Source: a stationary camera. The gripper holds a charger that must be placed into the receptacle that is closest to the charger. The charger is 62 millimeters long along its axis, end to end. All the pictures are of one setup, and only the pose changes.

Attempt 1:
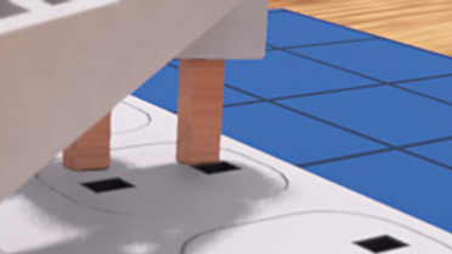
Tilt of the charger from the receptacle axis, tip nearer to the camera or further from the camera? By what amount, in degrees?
nearer, 10 degrees
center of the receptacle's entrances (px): x=163, y=176

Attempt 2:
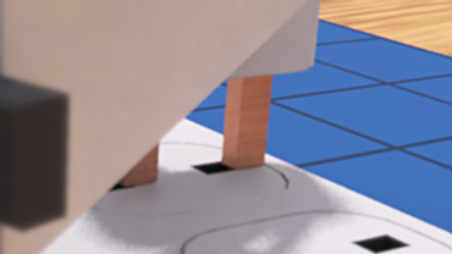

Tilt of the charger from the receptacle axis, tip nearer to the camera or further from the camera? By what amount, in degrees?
0 degrees
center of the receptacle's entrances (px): x=163, y=176

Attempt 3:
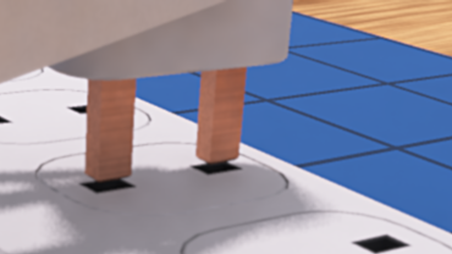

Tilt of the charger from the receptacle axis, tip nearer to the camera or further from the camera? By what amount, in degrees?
0 degrees
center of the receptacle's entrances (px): x=163, y=176

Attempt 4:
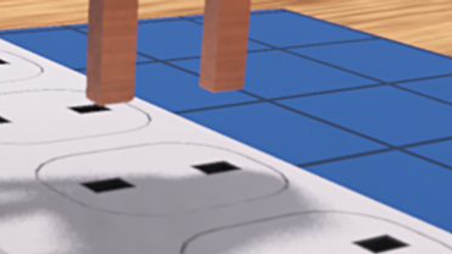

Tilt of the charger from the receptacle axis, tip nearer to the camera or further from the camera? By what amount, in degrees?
0 degrees
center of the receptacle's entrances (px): x=163, y=176

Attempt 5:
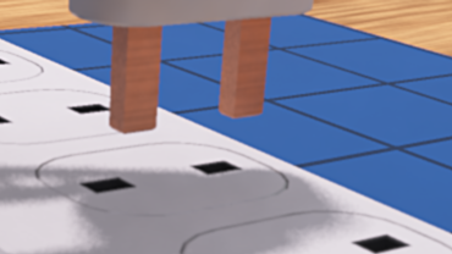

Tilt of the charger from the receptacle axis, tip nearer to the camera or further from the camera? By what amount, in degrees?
0 degrees
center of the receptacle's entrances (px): x=163, y=176

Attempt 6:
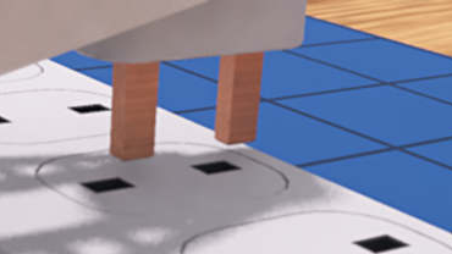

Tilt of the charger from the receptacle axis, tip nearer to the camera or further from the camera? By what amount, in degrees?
0 degrees
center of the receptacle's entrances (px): x=163, y=176

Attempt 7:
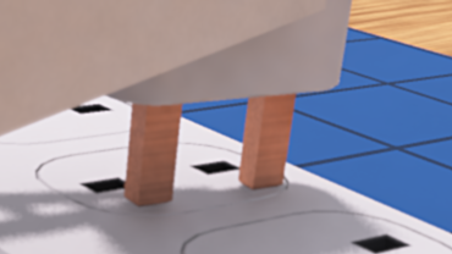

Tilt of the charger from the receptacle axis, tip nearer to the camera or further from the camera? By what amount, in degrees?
further, 1 degree
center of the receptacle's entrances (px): x=163, y=176
